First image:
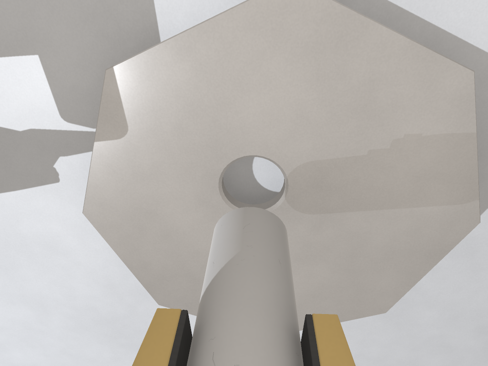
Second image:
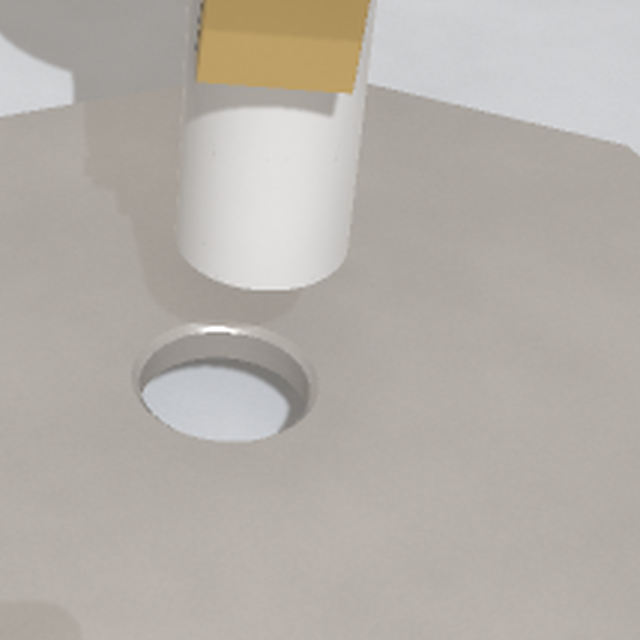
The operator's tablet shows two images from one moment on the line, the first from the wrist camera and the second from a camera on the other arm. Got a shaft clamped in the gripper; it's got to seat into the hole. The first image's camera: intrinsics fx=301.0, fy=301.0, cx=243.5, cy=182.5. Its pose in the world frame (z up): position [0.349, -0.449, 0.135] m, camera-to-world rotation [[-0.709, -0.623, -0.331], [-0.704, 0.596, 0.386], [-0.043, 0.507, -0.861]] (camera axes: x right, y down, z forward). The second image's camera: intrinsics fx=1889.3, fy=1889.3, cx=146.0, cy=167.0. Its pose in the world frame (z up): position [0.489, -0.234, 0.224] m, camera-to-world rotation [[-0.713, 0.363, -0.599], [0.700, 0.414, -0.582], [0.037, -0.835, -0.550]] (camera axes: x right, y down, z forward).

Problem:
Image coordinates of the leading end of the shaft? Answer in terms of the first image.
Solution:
(250,237)

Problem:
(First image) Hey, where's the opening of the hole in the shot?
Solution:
(253,187)

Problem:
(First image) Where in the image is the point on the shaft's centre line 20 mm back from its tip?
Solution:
(248,278)

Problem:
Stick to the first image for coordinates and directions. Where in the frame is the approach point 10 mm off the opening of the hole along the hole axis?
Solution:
(252,199)

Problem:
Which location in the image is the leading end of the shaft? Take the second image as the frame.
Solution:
(261,238)

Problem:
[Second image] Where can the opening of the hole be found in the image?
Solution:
(225,378)

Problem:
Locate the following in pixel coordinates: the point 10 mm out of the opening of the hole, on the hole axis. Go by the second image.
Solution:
(228,332)

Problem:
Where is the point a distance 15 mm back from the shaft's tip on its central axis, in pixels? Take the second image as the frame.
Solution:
(268,160)

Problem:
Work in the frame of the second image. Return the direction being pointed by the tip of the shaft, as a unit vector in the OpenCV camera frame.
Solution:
[-0.04, 0.83, 0.55]

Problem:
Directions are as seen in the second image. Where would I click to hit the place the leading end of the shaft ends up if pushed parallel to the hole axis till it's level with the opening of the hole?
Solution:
(249,381)

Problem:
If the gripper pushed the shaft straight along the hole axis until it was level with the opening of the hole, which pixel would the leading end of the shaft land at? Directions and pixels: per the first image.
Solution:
(251,194)

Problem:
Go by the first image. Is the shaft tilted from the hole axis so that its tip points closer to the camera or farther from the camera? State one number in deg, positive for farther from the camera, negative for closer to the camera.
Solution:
0

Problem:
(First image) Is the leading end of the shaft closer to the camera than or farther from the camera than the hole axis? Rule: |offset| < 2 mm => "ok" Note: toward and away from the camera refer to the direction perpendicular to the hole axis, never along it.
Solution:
farther

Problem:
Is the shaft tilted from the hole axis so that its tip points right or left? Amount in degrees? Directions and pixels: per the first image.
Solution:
0 degrees
